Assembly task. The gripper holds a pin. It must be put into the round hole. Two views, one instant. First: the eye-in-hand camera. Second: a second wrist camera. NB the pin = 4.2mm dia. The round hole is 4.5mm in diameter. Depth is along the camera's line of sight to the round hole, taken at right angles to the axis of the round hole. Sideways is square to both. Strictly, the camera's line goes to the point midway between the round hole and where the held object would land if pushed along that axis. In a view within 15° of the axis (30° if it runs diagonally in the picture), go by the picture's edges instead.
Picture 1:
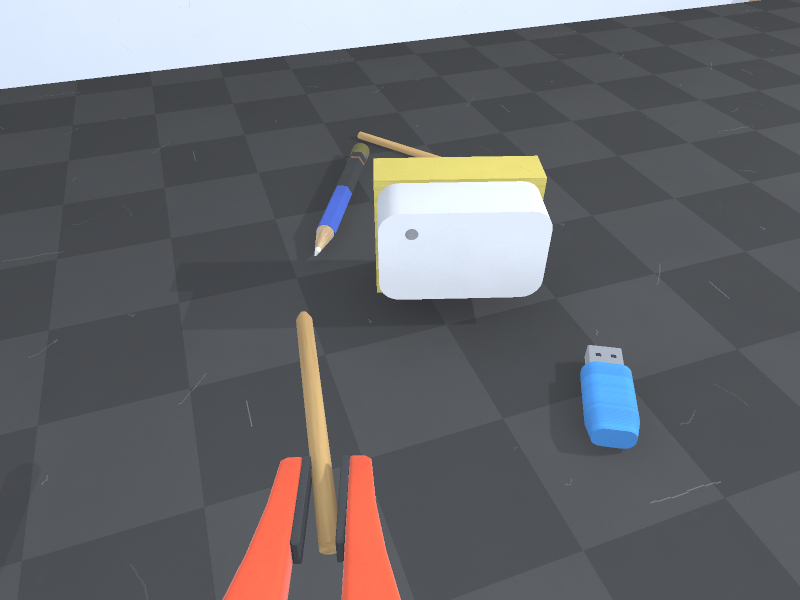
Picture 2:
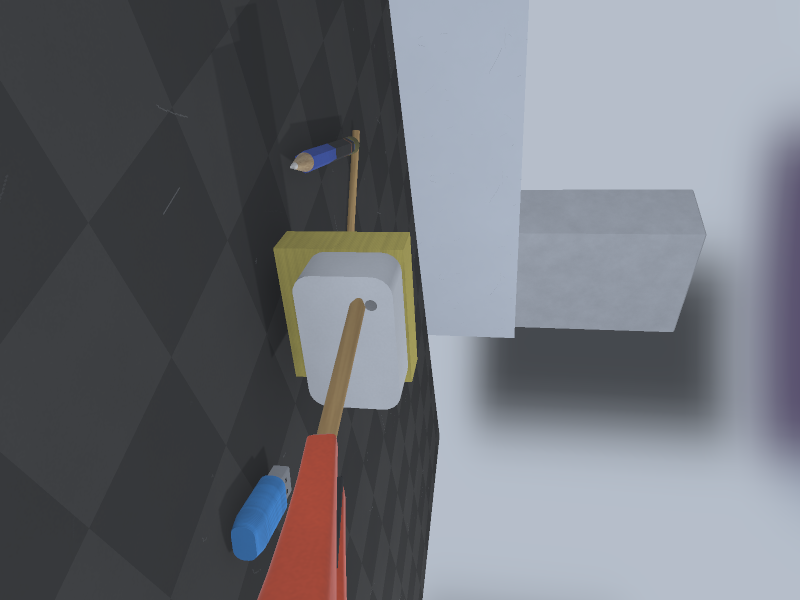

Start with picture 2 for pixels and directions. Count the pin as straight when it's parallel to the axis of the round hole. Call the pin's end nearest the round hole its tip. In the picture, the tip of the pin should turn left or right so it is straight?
right

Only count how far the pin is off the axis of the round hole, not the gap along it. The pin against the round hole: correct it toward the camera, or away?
away

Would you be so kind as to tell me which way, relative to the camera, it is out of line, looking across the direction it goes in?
Toward the camera

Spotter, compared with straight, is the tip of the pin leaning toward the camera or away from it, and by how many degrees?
Toward the camera, 7°

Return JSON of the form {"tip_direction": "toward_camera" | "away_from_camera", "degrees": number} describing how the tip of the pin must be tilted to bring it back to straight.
{"tip_direction": "away_from_camera", "degrees": 7}

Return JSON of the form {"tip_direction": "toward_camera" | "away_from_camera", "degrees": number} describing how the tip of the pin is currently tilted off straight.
{"tip_direction": "toward_camera", "degrees": 7}
